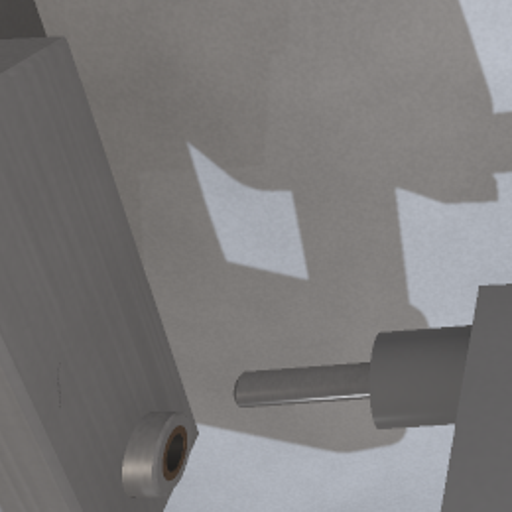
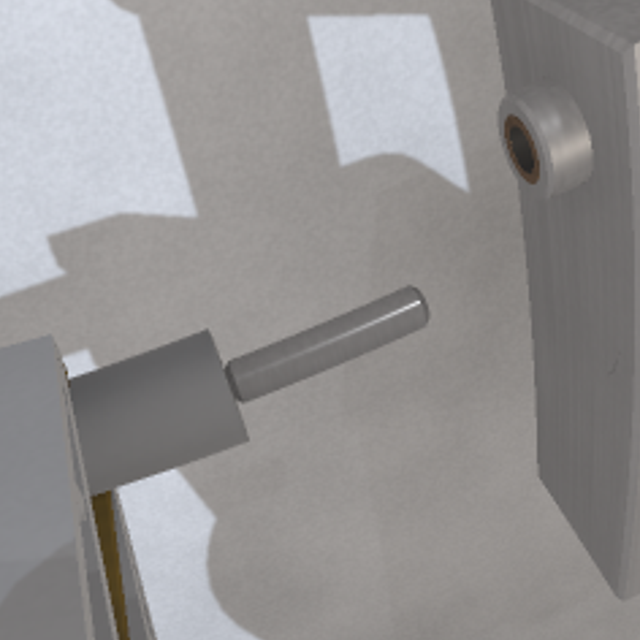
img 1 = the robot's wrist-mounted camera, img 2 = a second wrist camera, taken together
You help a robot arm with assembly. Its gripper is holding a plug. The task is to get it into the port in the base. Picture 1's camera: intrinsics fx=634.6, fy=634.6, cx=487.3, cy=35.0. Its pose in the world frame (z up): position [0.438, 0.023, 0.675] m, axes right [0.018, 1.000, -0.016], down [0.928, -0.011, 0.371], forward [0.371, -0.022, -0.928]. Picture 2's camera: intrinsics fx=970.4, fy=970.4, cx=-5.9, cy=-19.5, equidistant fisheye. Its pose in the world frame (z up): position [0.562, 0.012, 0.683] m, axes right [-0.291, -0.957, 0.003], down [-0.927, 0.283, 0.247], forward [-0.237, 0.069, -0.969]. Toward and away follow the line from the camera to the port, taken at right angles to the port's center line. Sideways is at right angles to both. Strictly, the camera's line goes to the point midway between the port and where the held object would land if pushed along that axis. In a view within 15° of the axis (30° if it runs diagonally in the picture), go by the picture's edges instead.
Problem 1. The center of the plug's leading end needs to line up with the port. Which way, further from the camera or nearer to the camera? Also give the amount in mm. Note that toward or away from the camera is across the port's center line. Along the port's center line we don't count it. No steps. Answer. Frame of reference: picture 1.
further, 9 mm

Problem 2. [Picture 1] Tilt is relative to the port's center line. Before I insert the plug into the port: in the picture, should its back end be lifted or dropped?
Dropped

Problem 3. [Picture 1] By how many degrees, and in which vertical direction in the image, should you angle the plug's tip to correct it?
2° up

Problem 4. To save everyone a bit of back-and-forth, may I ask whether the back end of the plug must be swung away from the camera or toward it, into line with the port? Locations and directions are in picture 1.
Away

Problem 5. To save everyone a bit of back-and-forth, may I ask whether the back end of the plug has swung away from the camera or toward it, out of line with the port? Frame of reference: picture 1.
Toward
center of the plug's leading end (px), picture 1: (238, 389)
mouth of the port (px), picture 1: (175, 452)
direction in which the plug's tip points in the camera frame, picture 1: [-0.99, 0.11, 0.06]
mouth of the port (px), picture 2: (521, 149)
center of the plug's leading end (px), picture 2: (423, 303)
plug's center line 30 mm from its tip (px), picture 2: (96, 431)
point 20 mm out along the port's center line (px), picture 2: (301, 238)
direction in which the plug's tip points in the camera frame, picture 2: [0.92, -0.37, -0.09]
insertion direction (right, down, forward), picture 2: [0.94, -0.33, -0.08]
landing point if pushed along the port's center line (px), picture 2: (533, 255)
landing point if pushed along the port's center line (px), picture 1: (153, 392)

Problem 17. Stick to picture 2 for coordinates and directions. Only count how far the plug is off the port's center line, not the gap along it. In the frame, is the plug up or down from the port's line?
It's down from the line in the frame.

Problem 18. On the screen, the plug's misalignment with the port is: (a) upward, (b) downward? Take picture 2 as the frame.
(b) downward
